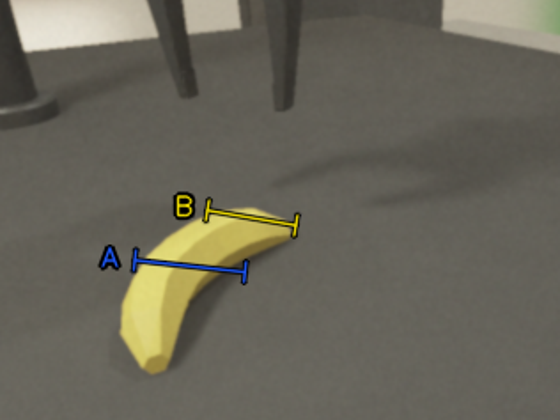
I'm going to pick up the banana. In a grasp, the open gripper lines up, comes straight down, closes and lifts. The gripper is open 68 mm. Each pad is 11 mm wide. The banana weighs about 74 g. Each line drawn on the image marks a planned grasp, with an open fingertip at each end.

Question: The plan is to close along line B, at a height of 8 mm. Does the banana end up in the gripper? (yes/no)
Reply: no
